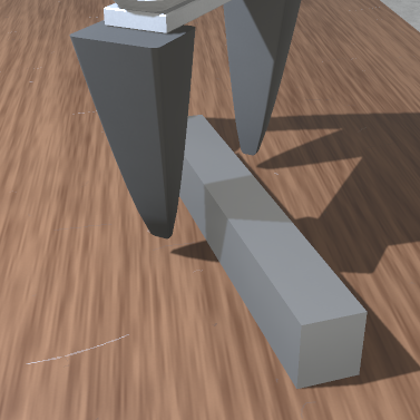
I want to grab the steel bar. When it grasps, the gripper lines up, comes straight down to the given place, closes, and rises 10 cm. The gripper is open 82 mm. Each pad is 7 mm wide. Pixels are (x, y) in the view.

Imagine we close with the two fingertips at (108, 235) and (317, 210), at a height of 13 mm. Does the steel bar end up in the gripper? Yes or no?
Yes
